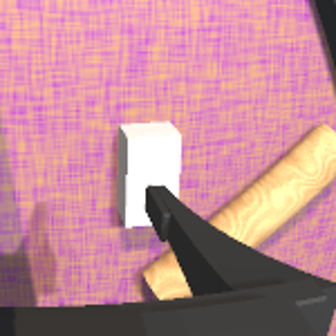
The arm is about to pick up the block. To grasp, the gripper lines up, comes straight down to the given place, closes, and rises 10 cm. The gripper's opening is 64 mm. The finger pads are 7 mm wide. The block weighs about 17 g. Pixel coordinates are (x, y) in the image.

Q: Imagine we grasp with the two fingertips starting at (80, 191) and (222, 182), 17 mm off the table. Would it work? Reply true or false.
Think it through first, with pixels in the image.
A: Way in: clear.
The fingers overlap it by 3 mm from their tips.
Width at the pads: 22 mm
Once gripped, the pads press on it head-on.
Weight: about 17 g
Center of mass: (148, 173), 4 mm horizontally from the middle of where it's gripped
The pads can hold that.
Answer: true
